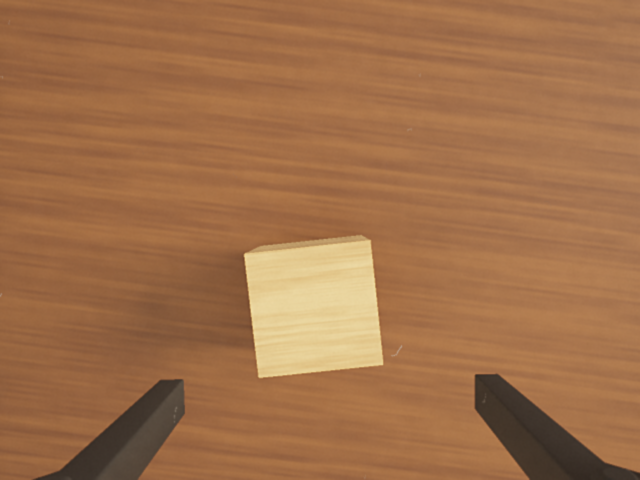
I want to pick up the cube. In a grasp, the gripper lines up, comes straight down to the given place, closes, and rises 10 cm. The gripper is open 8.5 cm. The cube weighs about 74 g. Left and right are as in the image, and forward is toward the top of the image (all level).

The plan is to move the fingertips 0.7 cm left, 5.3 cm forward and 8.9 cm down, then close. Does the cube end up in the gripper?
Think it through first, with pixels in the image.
Open fingertips: [221, 215] and [403, 211]
Their height above the table: 1.3 cm
Way in: clear.
Between the pads: nothing. They close 0.6 cm to the side of it.
Answer: No

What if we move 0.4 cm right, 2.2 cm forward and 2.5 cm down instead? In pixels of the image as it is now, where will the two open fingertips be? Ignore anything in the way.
[217, 307] and [466, 302]
